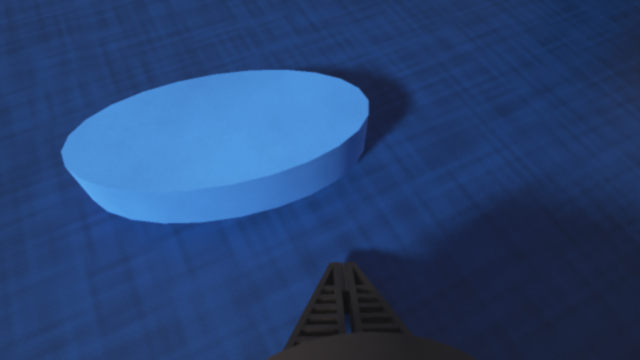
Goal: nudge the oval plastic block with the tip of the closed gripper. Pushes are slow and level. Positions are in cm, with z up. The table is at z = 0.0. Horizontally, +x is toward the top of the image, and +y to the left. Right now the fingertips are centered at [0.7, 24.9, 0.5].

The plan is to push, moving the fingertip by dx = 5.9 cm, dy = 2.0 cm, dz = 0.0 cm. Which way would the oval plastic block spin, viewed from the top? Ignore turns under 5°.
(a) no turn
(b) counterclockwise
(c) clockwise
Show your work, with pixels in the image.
The push goes from [342, 273] to [295, 150].
In the image, it goes mostly up.
The center of mass is at [226, 143]. Projected to the push's height, it's at [229, 153].
The push's line passes right of the center of mass.
Pushing up, right of the center of mass, turns it counterclockwise.
Answer: b

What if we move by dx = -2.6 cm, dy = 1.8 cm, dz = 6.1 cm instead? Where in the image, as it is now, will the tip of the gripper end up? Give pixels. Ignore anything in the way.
[277, 282]

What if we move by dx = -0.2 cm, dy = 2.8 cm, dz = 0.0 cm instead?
[268, 277]

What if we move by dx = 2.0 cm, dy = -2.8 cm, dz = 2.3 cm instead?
[420, 197]
